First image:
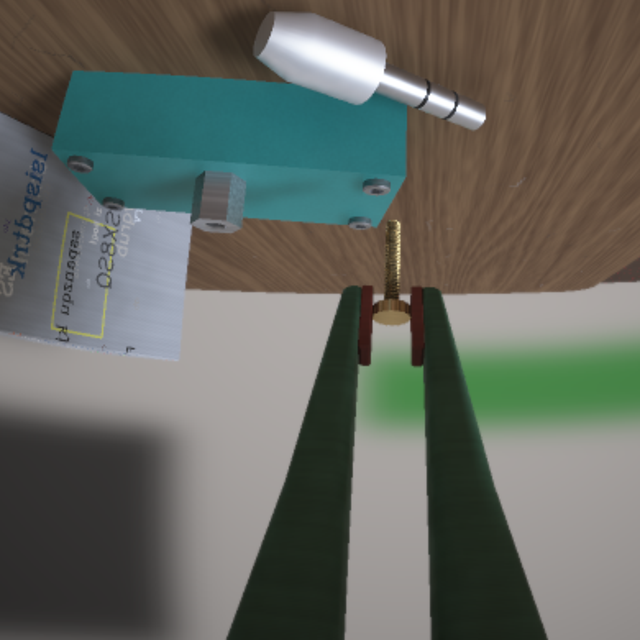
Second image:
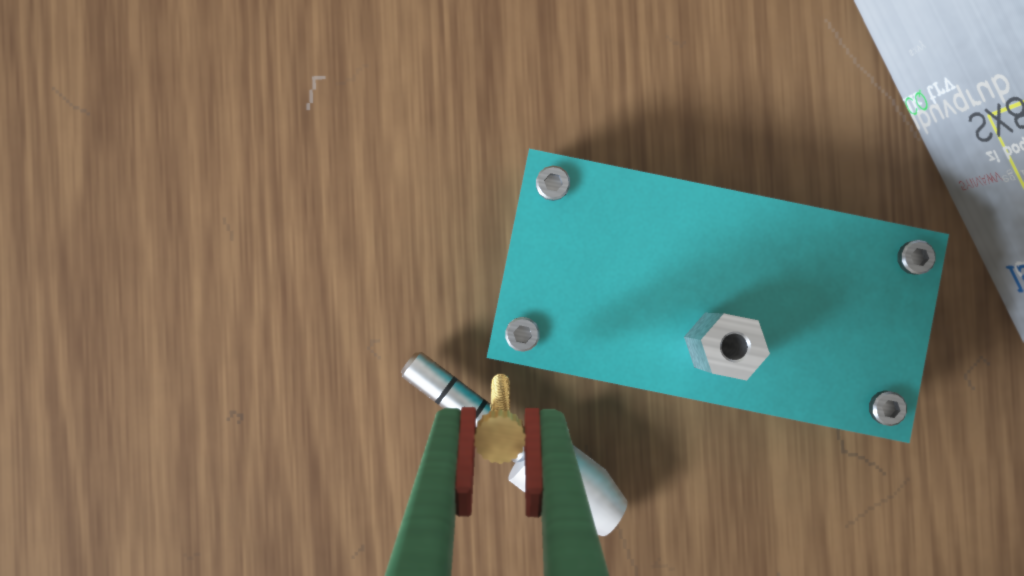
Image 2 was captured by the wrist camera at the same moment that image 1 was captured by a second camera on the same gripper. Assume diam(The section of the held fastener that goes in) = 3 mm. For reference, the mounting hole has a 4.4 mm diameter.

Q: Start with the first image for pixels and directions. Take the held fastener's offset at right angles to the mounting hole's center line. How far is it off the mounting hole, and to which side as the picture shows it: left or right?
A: 37.2 mm to the right
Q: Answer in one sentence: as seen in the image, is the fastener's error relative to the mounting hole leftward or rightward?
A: Its error is rightward.
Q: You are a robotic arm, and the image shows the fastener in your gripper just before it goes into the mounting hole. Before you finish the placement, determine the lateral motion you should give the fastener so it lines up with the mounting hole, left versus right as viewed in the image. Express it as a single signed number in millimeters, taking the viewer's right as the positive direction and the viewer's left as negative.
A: -37.2 mm
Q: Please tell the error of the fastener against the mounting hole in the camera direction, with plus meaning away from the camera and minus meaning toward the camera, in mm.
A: -13.1 mm
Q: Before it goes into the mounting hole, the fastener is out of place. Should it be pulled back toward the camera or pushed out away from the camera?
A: Pushed out
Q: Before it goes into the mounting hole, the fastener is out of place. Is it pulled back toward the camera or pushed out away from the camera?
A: Pulled back
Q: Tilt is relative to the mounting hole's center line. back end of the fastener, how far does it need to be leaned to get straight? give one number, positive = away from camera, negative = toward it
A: +16°
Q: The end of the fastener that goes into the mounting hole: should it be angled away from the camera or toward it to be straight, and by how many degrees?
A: Toward the camera, 16°
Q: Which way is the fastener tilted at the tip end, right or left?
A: Right
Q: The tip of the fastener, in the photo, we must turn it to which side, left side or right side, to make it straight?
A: left
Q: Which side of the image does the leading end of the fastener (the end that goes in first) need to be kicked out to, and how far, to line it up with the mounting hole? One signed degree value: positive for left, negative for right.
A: 3°
